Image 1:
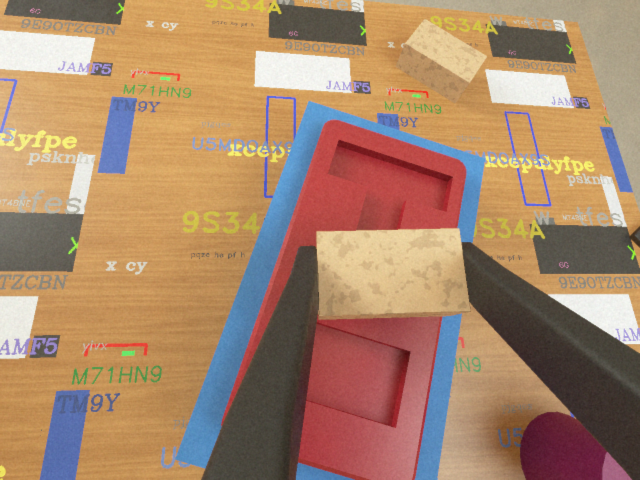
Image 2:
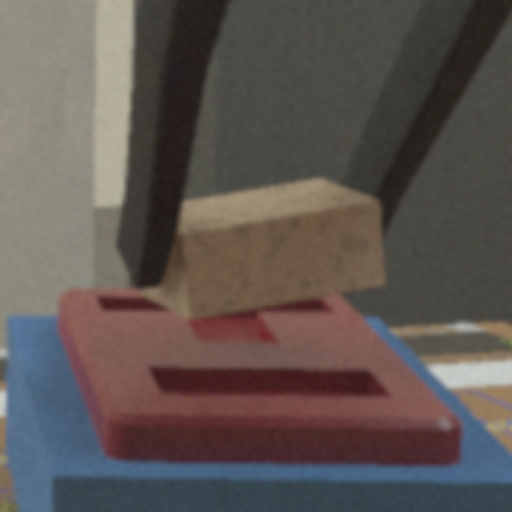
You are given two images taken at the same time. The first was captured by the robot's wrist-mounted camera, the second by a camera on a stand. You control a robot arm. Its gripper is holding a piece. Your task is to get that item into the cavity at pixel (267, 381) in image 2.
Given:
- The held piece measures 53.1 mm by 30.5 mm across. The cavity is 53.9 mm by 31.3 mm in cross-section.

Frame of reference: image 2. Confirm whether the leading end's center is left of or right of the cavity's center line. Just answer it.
Left
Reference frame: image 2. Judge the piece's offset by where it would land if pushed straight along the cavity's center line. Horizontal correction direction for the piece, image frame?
right
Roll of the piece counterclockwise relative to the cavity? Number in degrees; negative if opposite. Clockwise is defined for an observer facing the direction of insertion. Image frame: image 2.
18
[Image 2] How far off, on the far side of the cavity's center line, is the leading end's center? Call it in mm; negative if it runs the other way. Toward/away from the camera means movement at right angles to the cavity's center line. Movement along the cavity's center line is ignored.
37.9
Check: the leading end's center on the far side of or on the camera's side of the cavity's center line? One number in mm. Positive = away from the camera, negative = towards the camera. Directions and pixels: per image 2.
37.9
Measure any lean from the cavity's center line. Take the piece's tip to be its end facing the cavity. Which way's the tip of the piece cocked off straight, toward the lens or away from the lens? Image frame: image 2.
Away
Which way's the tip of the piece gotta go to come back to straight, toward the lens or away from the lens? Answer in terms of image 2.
Toward
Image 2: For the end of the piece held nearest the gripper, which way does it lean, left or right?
left
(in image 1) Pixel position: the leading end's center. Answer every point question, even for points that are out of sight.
[381, 280]
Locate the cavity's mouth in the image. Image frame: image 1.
[343, 369]
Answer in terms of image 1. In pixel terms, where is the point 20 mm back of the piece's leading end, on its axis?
[390, 271]
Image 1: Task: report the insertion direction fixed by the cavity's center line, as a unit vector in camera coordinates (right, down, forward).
[-0.12, 0.31, 0.94]
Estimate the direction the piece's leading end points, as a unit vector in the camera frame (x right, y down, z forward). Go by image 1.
[-0.01, 0.27, 0.96]
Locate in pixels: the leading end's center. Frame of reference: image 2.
[260, 289]
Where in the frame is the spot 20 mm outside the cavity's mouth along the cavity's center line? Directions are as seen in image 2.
[269, 299]
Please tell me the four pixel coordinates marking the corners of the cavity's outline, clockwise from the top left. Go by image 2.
[147, 366], [368, 369], [394, 397], [161, 395]
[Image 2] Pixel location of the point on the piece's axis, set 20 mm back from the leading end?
[254, 212]
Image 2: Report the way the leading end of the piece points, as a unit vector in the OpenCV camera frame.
[0.10, 0.98, 0.17]
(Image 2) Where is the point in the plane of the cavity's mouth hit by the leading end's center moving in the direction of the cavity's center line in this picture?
[258, 349]
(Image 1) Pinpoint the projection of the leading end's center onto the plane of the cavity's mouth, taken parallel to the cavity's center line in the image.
[371, 287]
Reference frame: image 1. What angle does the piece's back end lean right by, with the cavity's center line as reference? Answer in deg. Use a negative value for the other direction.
-7
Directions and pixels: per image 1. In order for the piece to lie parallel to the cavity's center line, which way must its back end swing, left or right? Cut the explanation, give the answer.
Right
